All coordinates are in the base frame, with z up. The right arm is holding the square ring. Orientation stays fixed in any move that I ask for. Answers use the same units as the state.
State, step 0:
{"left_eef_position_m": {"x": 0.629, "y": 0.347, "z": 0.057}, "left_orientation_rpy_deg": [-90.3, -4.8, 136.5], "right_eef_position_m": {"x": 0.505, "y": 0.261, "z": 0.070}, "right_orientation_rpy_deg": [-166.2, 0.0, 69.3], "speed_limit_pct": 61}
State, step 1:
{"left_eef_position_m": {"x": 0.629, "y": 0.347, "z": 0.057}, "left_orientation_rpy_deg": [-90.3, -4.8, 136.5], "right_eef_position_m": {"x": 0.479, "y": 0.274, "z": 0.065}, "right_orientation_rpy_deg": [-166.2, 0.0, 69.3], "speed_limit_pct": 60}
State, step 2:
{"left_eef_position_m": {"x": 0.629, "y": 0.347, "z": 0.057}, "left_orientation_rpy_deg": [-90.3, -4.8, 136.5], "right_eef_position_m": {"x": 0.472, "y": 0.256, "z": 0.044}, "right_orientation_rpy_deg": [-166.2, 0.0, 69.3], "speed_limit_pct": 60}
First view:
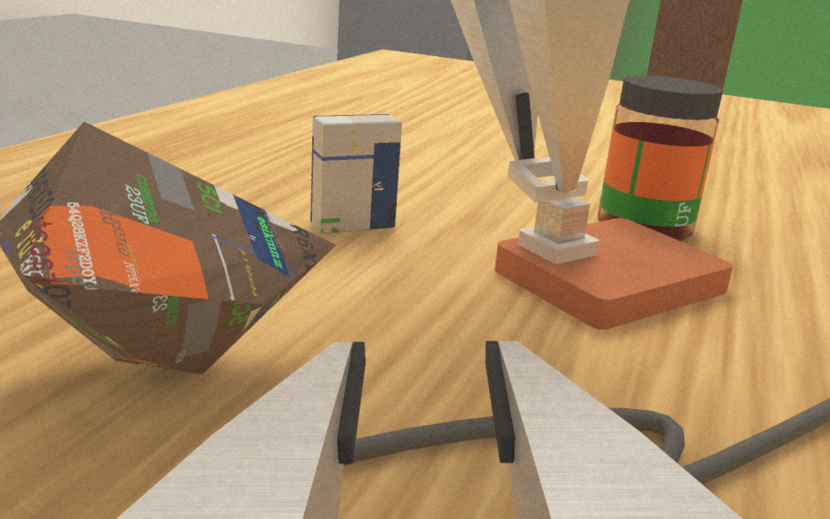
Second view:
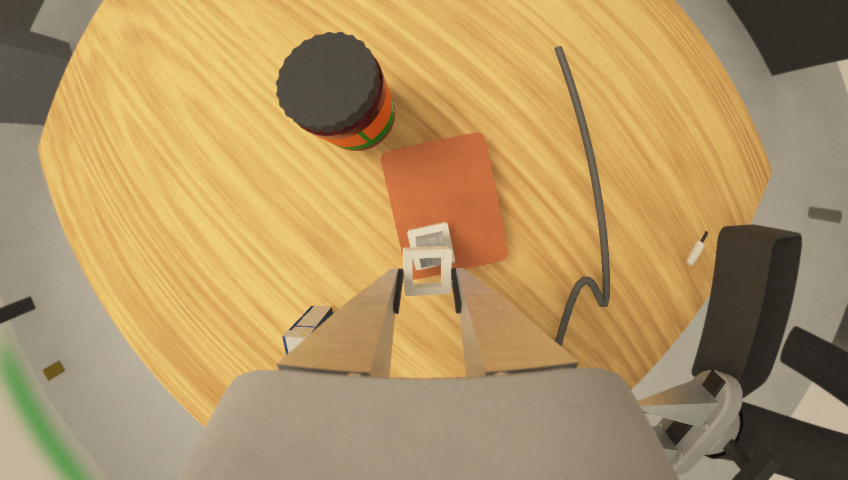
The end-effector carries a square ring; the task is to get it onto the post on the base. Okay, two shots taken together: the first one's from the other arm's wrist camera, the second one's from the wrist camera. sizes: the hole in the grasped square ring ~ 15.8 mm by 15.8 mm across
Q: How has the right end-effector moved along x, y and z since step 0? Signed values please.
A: {"x": -0.033, "y": -0.005, "z": -0.026}
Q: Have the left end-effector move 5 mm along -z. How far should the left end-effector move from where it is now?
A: {"x": 0.000, "y": 0.000, "z": -0.005}
